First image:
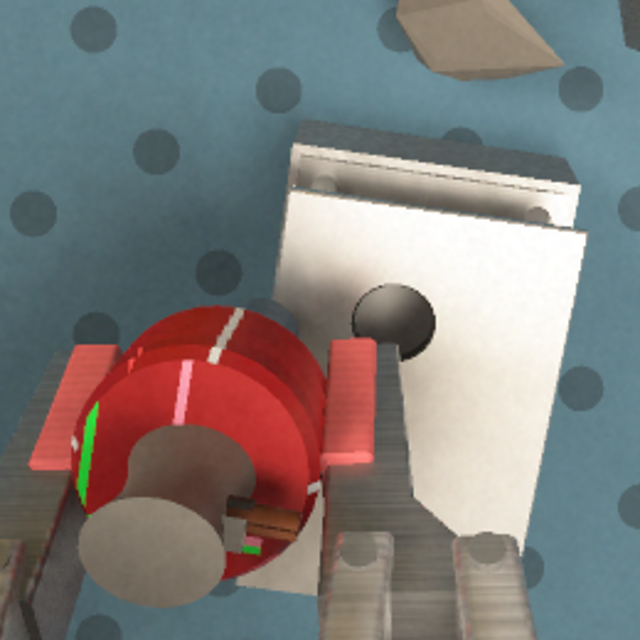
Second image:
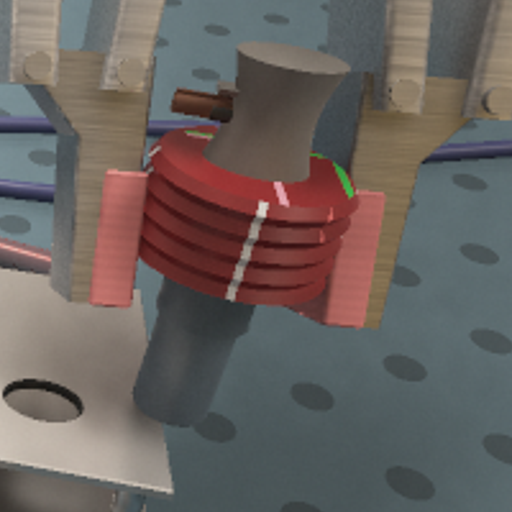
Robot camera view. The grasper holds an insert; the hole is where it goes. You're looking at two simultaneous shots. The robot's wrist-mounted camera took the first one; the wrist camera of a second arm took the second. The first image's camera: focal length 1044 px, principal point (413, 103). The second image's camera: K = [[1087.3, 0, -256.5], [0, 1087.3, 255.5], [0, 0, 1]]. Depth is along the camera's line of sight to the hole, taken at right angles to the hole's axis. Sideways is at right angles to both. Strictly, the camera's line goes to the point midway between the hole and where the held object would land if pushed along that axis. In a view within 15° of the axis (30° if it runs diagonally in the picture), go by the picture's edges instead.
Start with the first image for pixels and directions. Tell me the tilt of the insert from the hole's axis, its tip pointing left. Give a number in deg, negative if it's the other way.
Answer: -3
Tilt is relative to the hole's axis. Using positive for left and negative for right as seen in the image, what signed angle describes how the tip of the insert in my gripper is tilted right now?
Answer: -3°
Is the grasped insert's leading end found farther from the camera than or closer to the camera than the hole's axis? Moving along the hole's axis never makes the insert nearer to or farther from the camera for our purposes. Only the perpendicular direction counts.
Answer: Farther
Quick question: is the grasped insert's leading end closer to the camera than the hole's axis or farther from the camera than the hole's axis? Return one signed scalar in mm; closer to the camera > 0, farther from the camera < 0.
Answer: -6
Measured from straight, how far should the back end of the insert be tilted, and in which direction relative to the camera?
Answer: 5°, away from the camera
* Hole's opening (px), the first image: (393, 323)
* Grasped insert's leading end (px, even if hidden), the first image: (260, 333)
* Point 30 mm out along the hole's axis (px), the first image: (391, 410)
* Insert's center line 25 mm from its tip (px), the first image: (231, 392)
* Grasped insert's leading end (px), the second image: (168, 404)
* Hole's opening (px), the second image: (42, 400)
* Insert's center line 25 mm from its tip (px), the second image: (209, 291)
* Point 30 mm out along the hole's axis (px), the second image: (72, 255)
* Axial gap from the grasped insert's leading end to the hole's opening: 1 mm
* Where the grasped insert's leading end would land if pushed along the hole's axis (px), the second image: (167, 408)
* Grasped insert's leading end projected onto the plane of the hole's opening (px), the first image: (261, 331)
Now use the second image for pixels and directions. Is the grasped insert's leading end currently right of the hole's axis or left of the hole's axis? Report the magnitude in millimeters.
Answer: 22 mm right
